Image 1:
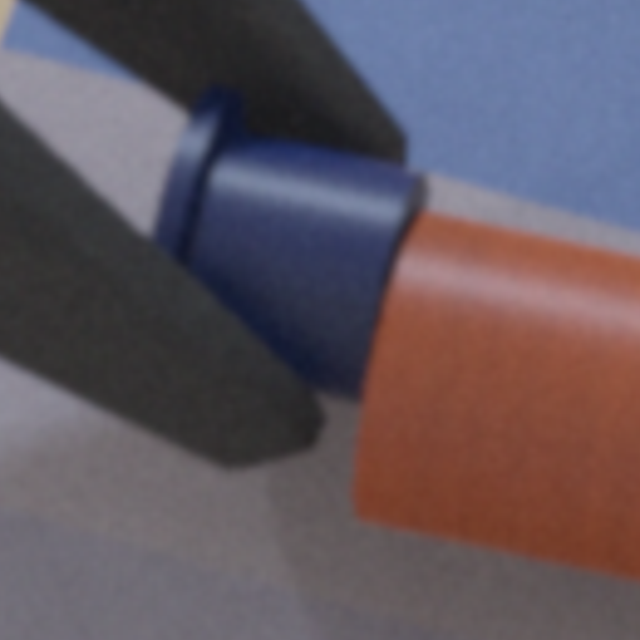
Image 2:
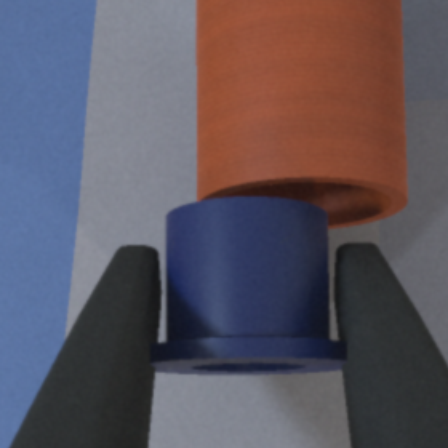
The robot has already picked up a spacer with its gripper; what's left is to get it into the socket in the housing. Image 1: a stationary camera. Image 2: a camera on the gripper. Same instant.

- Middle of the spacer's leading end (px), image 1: (398, 289)
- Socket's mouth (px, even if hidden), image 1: (395, 365)
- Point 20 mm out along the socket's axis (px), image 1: (130, 308)
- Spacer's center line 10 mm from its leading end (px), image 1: (267, 261)
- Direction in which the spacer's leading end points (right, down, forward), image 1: [0.98, 0.21, -0.05]
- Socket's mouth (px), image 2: (301, 207)
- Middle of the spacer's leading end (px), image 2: (246, 218)
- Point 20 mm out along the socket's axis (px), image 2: (305, 386)
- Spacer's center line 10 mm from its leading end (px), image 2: (247, 307)
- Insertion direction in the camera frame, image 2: [-0.01, -0.99, 0.11]
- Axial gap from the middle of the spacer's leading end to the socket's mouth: 1.3 mm
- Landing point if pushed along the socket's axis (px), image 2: (246, 206)
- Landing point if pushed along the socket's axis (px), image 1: (416, 293)
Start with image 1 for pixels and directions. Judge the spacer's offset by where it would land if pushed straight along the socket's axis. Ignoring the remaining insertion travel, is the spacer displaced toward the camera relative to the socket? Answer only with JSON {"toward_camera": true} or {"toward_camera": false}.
{"toward_camera": false}
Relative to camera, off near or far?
Far
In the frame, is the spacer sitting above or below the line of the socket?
Above
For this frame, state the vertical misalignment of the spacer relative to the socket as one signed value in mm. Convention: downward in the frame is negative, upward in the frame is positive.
+5.5 mm
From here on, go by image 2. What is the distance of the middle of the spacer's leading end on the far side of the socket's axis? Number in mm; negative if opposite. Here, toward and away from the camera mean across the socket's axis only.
-0.8
